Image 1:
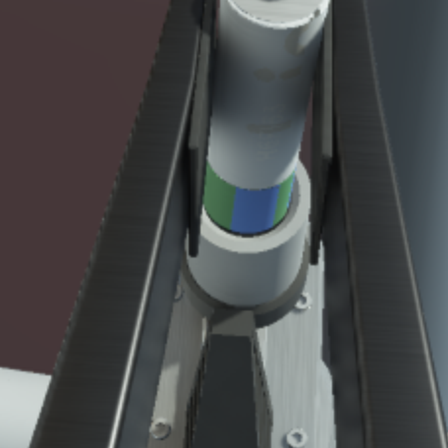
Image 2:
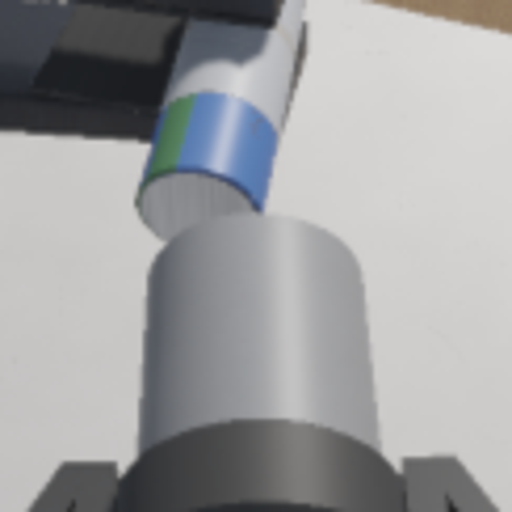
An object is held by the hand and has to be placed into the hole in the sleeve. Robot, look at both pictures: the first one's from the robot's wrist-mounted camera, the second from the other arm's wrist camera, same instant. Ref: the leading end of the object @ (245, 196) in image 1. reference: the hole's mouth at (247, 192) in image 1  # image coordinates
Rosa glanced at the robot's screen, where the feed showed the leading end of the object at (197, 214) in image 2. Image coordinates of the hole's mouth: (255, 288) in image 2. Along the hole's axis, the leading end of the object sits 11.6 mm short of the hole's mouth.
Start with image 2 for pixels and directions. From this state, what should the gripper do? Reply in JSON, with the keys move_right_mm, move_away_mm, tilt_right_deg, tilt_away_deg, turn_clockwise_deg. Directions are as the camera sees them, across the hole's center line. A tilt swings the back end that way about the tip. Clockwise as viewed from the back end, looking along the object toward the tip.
{"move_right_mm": 6.1, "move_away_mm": -0.3, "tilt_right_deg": -9, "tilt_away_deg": 3, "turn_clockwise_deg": 0}
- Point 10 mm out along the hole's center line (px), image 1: (248, 167)
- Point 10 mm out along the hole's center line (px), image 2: (254, 223)
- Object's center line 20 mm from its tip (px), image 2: (227, 96)
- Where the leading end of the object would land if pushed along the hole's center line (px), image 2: (195, 289)
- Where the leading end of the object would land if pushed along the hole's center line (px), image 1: (244, 224)

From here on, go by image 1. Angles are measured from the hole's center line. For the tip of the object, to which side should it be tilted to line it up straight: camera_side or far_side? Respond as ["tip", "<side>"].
["tip", "far_side"]

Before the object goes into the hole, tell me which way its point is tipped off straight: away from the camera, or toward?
Toward
